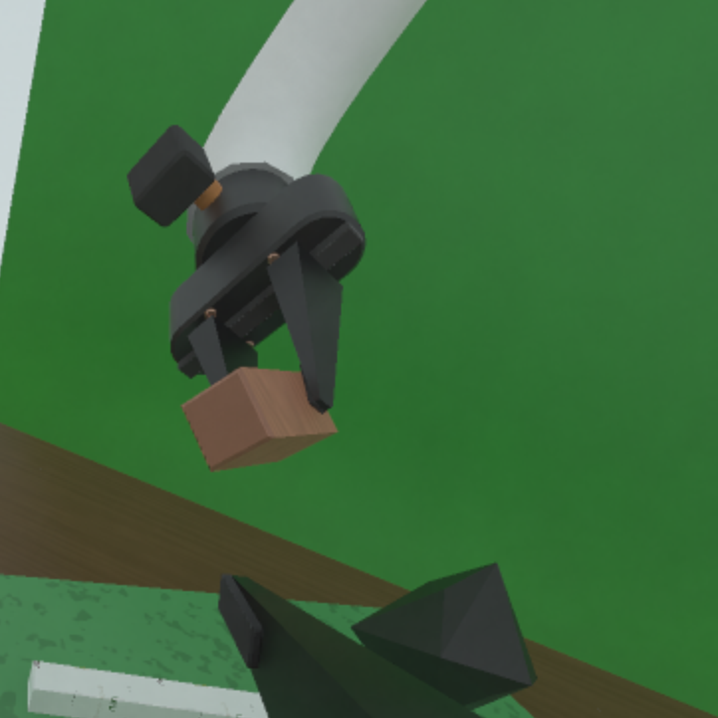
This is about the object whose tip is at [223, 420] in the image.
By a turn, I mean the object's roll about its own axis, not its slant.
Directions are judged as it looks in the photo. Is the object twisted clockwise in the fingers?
Yes
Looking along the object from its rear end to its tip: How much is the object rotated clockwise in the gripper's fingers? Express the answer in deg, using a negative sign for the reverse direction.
-5
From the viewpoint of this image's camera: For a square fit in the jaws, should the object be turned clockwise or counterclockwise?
Counterclockwise
